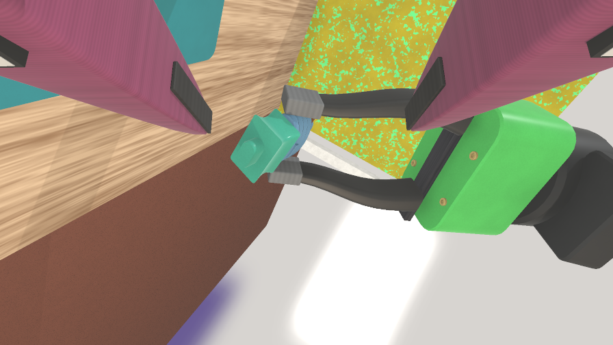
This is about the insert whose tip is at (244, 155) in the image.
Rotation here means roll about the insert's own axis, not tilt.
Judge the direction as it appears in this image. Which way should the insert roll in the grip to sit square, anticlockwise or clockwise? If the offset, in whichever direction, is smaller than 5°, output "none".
anticlockwise
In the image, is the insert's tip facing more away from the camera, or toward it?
toward
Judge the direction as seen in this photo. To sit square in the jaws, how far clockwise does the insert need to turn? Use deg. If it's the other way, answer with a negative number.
-19
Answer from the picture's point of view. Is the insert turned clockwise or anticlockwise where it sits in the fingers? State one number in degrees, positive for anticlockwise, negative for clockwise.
-19
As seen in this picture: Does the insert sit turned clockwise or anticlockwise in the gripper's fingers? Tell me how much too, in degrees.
clockwise, 19°
